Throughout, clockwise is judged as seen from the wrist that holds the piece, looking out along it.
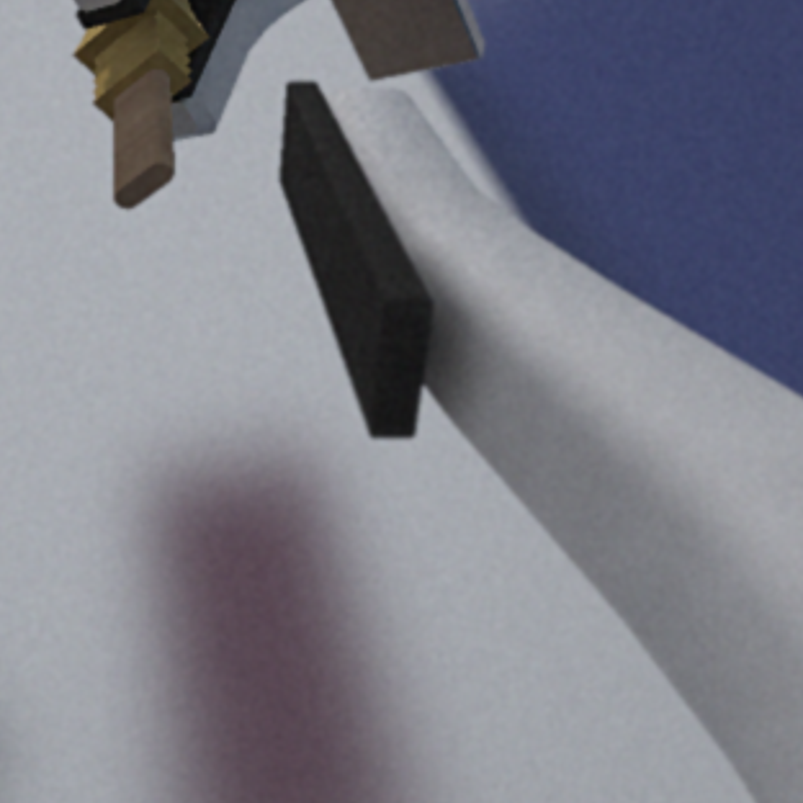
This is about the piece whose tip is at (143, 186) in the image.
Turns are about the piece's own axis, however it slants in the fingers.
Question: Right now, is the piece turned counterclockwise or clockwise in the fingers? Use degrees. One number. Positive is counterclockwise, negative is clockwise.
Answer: -15
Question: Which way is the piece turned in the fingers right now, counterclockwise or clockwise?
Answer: clockwise
